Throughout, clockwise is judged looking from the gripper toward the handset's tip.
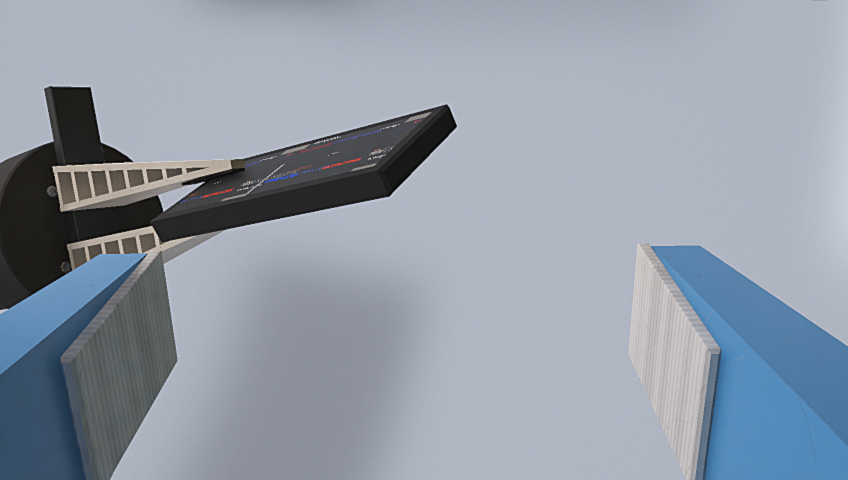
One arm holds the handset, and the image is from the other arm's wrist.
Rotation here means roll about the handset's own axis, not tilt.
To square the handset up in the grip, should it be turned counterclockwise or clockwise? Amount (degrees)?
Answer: counterclockwise, 24°
